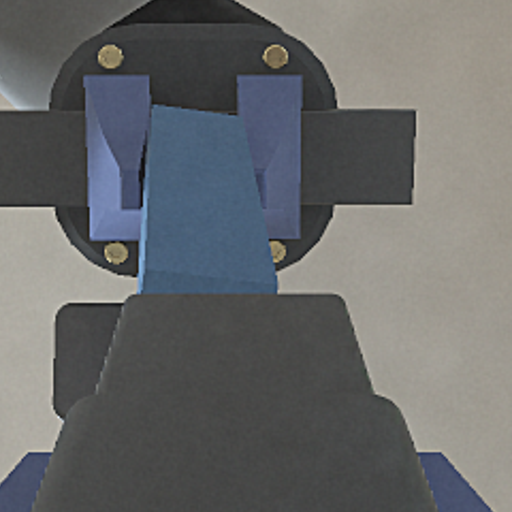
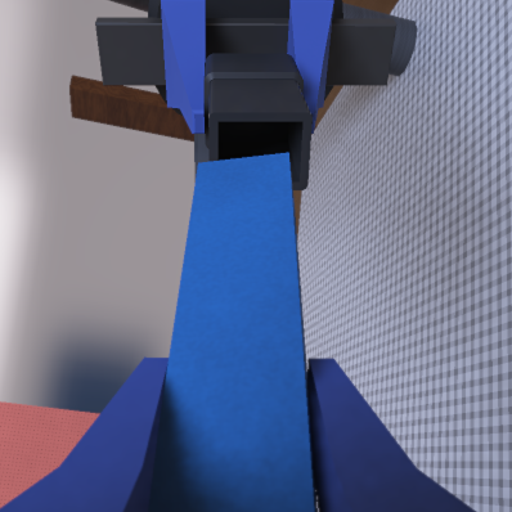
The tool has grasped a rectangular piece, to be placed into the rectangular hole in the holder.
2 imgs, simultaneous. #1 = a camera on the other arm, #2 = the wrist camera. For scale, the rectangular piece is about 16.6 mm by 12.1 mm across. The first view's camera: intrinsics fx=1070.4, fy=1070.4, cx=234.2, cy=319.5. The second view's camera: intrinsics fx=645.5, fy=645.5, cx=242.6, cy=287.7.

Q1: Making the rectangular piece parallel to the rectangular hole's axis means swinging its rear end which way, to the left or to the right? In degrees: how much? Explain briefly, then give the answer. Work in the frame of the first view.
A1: Tip at (204, 321)
50 mm back along its center line: (196, 185)
If it were straight, that would be at (212, 225)
The difference has a component of 18.1 px to the left
At about 5.99 px/mm, that's 18.1 / 5.99 = 3.0 mm
Its rear end leans asin(3.0 / 50) = 3° that way, so its tip points to the right
Final answer: 3 degrees right
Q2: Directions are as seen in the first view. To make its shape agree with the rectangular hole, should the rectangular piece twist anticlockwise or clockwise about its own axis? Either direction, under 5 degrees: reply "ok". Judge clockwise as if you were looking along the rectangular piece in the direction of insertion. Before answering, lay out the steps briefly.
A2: Across its tip, its midline runs from (138, 313) to (270, 328)
Matched to the rectangular hole, that would run from (138, 322) to (271, 319)
So it's rolled about 9° anticlockwise
Final answer: Clockwise
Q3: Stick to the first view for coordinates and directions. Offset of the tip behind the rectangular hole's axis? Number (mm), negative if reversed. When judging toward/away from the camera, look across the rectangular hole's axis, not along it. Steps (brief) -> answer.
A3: Tip at (204, 321), rectangular hole at (234, 376)
Gap along the axis ≈ 24.0 mm
Pushed straight in, it lands at (198, 396)
Its miss has a component of 20.5 px away from the viewer
Scale that way ≈ 9.04 px/mm
Offset = 20.5 / 9.04 = 2.3 mm
Final answer: 2.3
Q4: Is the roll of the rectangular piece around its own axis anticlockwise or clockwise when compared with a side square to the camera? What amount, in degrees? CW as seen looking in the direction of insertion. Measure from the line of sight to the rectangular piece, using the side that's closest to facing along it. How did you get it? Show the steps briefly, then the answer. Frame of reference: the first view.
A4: Across its tip, its midline runs from (138, 313) to (270, 328)
Square to the camera, that would run from (138, 325) to (271, 316)
So it's rolled about 11° anticlockwise
Final answer: 11 degrees anticlockwise
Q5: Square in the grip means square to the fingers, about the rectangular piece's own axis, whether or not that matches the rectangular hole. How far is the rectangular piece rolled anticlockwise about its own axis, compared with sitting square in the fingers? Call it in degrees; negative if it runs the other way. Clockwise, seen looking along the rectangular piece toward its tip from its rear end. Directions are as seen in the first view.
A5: 8
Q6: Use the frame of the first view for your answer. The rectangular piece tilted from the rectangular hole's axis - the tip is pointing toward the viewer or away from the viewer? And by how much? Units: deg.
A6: 8 degrees away
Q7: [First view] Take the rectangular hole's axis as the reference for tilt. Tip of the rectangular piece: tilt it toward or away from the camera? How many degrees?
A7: Toward, 8°
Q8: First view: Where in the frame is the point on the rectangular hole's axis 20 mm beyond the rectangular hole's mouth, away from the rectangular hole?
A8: (234, 315)
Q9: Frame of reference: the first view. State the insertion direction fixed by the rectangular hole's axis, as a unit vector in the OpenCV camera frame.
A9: [0.00, 0.32, -0.95]
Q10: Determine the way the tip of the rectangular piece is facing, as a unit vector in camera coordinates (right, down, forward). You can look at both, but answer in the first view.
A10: [0.05, 0.45, -0.89]
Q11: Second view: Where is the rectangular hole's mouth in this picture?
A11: (259, 152)
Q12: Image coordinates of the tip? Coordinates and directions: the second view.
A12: (247, 186)
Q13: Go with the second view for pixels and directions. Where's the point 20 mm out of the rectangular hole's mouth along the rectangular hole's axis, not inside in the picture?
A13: (265, 188)
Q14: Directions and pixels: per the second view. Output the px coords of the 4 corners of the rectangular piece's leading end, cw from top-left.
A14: (198, 162), (289, 152), (294, 209), (209, 218)
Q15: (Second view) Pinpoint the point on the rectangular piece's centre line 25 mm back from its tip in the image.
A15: (245, 269)
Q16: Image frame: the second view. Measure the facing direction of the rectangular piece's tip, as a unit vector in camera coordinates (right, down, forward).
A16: [0.02, -0.64, 0.77]
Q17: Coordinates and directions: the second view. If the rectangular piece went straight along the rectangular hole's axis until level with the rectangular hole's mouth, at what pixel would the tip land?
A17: (243, 143)
